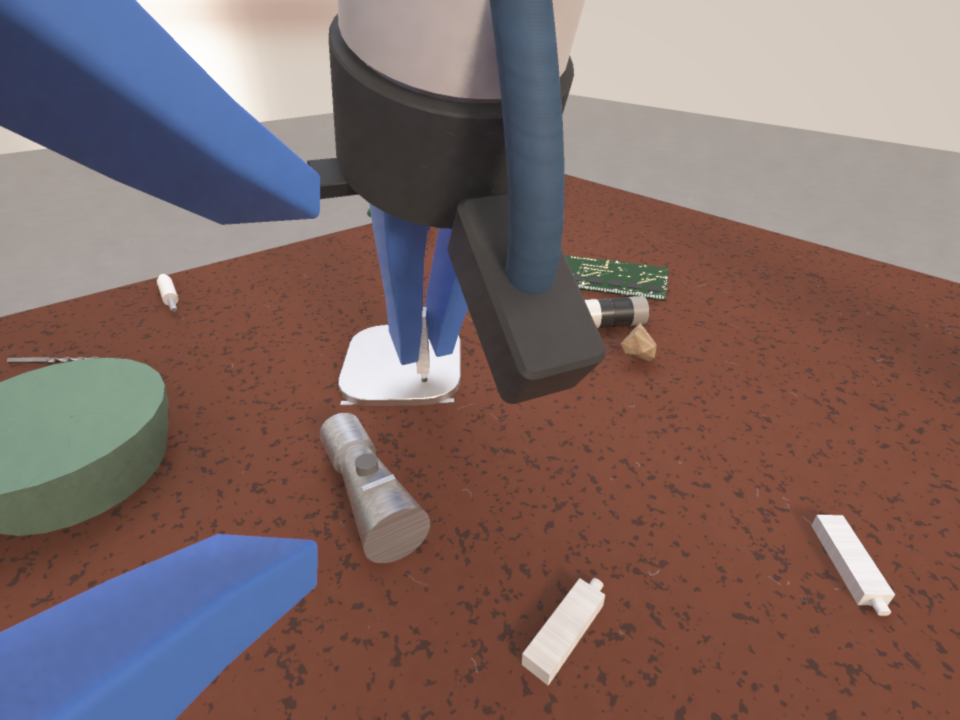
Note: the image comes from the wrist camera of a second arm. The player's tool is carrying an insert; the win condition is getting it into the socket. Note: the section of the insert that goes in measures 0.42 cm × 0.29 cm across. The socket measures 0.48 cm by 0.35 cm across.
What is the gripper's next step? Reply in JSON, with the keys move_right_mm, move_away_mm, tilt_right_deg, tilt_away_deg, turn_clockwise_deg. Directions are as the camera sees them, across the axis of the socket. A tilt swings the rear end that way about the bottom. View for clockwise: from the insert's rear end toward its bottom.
{"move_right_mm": 0.0, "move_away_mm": 0.1, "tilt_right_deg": 0, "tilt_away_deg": 0, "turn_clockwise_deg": 0}
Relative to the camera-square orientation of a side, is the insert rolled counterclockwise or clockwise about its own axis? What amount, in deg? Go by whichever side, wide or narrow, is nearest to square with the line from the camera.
Unclear from this view: somewhere between 16° clockwise and 36° counterclockwise. I'd look again from closer, or from another side.
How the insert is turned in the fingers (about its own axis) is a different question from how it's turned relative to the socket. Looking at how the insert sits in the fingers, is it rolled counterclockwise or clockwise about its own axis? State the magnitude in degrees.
Unclear from this view: probably between 67° clockwise and 15° clockwise. A closer look or another angle would help.
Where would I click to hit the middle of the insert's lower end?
(424, 376)
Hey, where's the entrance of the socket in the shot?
(424, 379)
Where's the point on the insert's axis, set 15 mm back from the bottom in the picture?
(422, 352)
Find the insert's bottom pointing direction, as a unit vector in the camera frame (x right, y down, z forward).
[0.00, 0.83, 0.55]
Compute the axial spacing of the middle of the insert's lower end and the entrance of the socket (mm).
2
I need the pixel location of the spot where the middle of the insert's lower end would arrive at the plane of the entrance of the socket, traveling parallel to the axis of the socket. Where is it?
(424, 379)
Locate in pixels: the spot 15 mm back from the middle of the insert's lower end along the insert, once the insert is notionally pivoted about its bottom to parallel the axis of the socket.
(422, 352)
